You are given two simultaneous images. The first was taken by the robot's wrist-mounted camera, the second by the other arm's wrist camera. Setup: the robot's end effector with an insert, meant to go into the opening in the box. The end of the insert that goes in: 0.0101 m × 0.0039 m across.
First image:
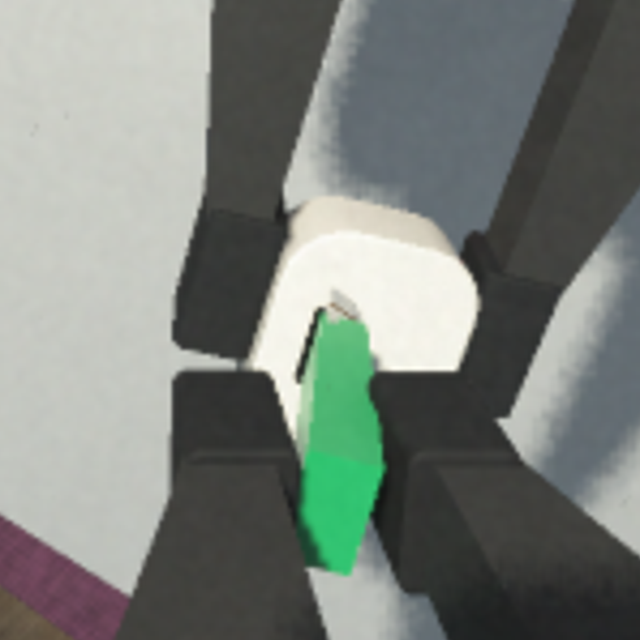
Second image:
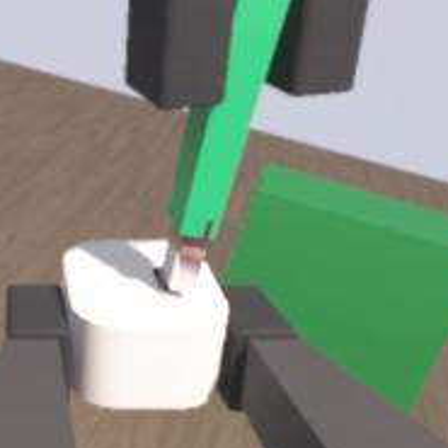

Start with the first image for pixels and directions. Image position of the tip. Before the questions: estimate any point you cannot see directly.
(335, 323)
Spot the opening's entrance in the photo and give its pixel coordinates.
(323, 348)
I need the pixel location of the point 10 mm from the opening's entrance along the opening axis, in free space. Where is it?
(332, 379)
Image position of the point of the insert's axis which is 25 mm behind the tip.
(332, 402)
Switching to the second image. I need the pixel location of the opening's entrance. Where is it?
(169, 278)
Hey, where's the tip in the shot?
(175, 281)
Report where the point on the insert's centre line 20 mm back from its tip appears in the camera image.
(204, 169)
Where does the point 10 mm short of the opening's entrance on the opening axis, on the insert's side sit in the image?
(175, 226)
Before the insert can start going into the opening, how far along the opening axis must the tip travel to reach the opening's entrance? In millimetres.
1.7 mm
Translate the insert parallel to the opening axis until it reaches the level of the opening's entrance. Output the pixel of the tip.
(174, 290)
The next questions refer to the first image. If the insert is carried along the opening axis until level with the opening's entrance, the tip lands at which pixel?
(333, 318)
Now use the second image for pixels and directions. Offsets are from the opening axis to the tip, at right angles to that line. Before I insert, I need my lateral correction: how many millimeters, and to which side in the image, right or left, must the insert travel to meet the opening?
0.9 mm, left
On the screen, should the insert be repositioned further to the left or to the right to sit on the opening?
It should be repositioned further to the left.
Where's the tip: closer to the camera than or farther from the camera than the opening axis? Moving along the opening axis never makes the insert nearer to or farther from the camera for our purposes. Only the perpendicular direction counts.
closer
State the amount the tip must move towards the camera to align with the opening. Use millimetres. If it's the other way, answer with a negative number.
-4.3
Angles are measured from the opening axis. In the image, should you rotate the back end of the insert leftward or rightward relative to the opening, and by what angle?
Leftward, 7.6°
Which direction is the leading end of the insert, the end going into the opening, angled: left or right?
left
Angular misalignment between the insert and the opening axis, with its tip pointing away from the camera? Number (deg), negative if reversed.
-2.5
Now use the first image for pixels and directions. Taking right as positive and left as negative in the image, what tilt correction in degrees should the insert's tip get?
-7.0°
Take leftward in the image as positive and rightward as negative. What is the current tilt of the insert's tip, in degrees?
-7.0°
